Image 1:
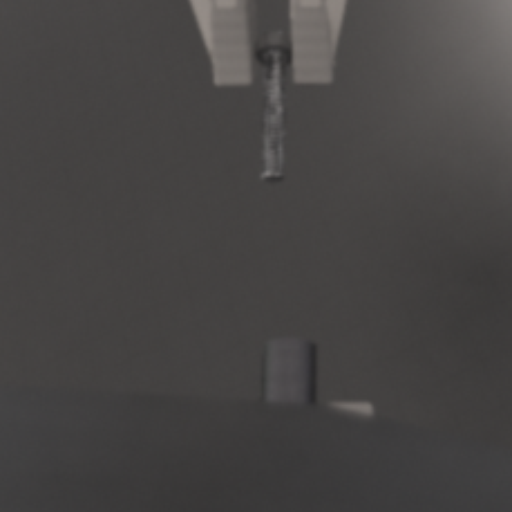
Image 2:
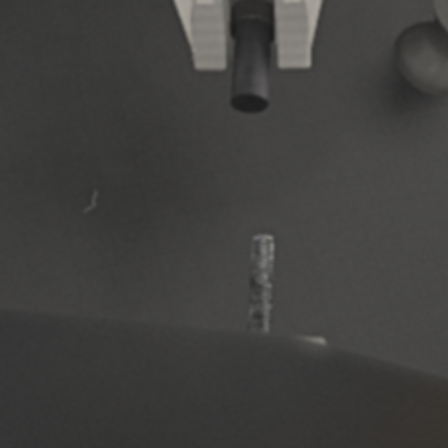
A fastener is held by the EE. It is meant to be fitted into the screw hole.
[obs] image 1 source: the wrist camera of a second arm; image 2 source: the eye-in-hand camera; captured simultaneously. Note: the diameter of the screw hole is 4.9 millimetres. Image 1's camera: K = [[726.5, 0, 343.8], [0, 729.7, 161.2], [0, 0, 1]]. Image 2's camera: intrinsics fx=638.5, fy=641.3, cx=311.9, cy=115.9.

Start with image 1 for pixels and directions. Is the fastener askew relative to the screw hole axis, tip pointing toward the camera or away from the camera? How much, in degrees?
9° away
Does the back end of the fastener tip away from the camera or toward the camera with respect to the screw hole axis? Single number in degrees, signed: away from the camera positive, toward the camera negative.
-9
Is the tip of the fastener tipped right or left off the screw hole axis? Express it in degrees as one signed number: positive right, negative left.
+2
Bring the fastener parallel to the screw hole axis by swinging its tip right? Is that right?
no
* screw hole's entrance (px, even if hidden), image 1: (290, 347)
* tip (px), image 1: (272, 178)
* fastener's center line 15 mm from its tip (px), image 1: (274, 102)
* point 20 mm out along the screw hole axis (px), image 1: (294, 230)
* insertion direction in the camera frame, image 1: [0.01, 0.83, -0.56]
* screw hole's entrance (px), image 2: (249, 103)
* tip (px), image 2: (262, 239)
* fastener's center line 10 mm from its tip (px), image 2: (260, 291)
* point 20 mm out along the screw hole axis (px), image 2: (244, 193)
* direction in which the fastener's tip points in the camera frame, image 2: [-0.01, -0.78, 0.63]
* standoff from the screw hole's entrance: 29.7 mm
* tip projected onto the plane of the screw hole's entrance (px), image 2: (268, 101)
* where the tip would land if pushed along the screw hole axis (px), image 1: (263, 345)
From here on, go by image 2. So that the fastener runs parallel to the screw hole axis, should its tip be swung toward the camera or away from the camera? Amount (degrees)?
9° toward
